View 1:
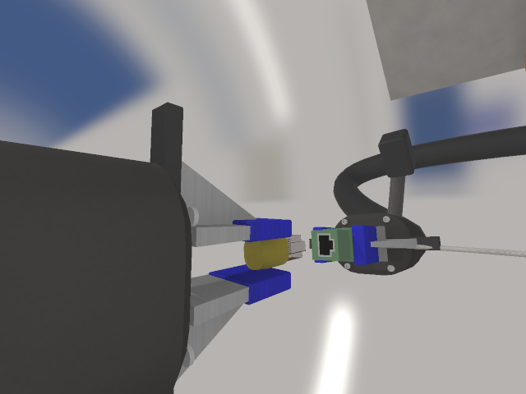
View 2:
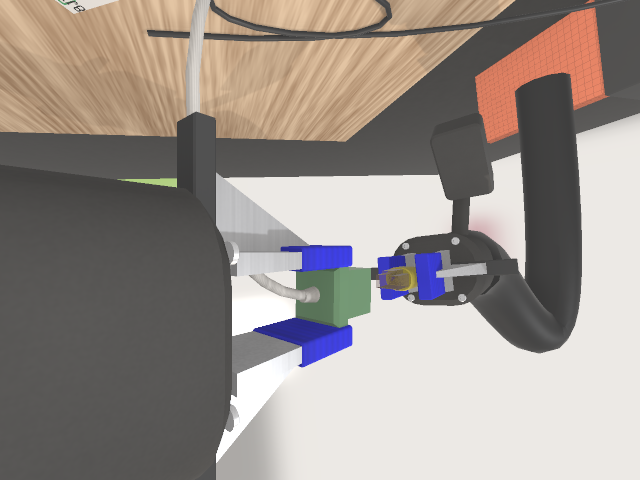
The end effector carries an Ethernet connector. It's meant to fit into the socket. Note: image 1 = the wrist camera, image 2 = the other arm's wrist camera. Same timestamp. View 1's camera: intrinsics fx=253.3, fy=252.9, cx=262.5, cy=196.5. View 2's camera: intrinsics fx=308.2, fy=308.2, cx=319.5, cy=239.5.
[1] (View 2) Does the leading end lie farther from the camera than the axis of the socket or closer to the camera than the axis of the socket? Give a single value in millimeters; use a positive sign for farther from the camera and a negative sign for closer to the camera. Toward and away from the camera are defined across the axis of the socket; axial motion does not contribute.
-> -0.1
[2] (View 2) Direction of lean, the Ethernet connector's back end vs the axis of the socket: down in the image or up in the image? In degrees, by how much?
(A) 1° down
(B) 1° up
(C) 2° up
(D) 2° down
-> C
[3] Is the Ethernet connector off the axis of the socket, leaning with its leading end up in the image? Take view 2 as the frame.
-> no
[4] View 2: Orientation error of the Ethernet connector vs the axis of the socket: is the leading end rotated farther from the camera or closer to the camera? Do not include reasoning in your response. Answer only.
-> closer
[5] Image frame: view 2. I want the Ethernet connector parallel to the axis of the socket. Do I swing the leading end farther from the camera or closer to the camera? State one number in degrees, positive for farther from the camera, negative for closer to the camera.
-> +4
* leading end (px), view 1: [296, 245]
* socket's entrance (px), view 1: [324, 245]
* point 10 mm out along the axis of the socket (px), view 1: [315, 245]
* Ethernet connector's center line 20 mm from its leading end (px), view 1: [272, 250]
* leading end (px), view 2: [386, 282]
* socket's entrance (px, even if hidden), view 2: [352, 288]
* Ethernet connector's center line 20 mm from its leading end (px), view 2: [402, 278]
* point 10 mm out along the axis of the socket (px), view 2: [365, 285]
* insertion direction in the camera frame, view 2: [-0.65, -0.02, -0.76]
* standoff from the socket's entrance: 29.4 mm
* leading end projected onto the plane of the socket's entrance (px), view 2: [352, 288]
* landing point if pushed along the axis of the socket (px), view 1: [324, 244]
